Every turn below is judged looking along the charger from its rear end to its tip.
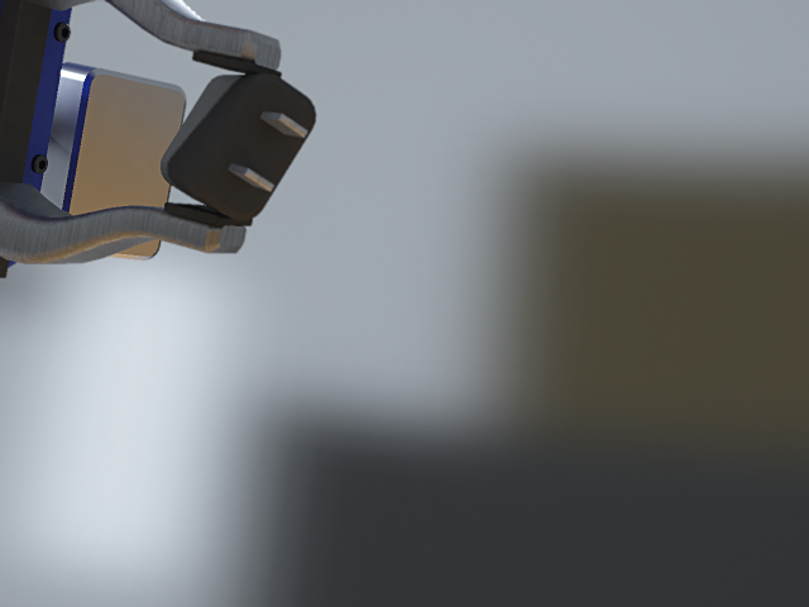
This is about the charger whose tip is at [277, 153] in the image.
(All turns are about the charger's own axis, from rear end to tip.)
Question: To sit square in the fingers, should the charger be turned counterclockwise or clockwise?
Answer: clockwise

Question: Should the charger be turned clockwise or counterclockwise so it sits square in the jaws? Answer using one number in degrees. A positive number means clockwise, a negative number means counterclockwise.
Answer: 21

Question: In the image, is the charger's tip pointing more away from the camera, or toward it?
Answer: toward
